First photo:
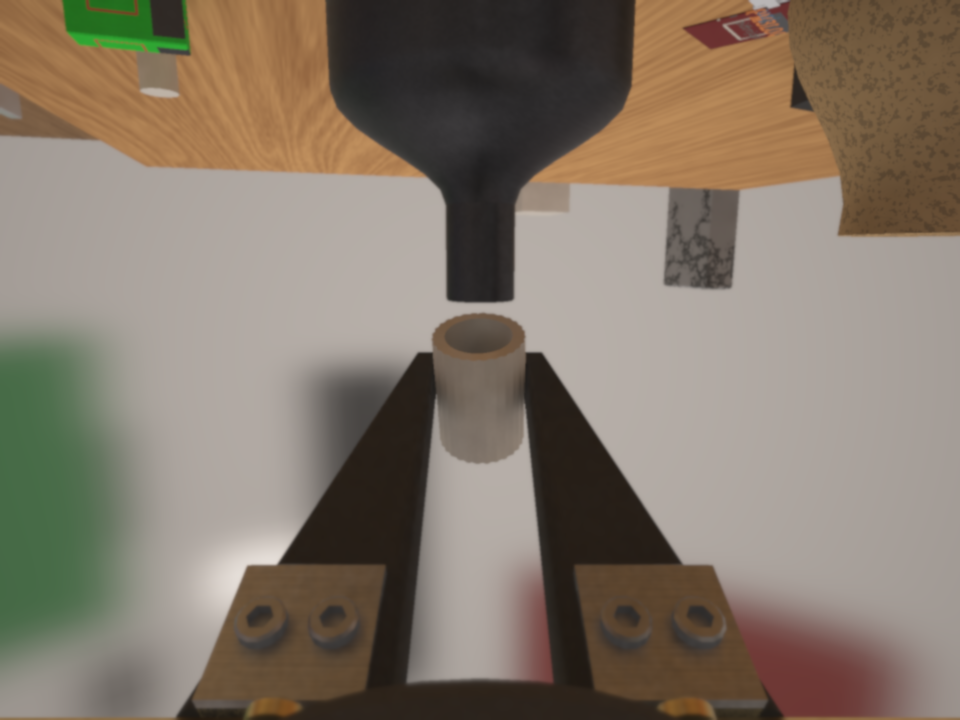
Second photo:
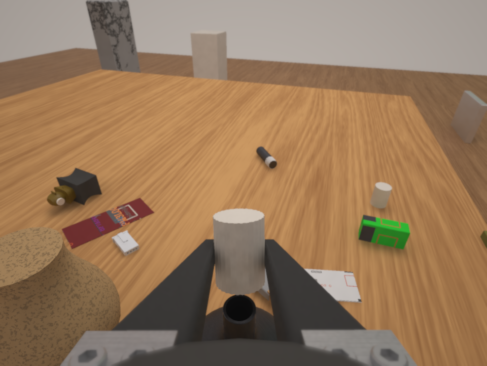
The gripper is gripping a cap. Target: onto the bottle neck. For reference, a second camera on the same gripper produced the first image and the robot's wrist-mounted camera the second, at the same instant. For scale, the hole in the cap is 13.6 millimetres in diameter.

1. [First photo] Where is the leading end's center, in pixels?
[478, 335]
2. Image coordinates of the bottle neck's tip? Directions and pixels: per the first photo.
[480, 300]
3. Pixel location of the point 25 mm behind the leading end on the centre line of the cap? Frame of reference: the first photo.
[481, 431]
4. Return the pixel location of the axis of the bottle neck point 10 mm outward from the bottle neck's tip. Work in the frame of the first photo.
[480, 353]
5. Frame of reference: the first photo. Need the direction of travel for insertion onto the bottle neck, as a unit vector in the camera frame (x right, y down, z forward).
[0.00, -0.98, -0.18]
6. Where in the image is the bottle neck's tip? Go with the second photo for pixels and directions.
[239, 308]
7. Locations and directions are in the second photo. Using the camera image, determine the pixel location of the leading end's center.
[240, 281]
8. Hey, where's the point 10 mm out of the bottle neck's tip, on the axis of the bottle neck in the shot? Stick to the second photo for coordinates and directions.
[239, 291]
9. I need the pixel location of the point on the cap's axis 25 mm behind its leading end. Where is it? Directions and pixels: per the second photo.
[238, 218]
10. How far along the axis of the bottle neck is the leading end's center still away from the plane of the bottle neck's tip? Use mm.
7 mm
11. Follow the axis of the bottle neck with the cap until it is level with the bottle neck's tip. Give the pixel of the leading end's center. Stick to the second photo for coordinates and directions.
[240, 293]
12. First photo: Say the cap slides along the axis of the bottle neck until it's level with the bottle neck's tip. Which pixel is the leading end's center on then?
[478, 297]
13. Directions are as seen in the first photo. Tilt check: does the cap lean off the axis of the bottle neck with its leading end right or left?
Left
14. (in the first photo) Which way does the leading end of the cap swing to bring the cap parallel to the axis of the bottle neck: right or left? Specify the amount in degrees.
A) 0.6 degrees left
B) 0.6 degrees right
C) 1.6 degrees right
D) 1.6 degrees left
C
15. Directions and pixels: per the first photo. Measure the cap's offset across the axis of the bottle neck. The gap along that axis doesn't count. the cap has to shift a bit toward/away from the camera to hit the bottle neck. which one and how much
toward, 6 mm
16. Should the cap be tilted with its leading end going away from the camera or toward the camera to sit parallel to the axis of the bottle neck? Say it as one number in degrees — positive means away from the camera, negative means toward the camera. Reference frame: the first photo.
22.6
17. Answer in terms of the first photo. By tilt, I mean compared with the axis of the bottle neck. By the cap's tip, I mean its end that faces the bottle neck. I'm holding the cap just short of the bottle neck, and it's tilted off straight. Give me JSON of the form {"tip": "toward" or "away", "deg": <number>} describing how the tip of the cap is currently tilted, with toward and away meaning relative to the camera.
{"tip": "toward", "deg": 22.6}
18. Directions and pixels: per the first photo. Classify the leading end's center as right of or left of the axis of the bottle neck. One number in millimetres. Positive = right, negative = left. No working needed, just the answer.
0
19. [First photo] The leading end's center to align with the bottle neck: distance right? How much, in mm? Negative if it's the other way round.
0
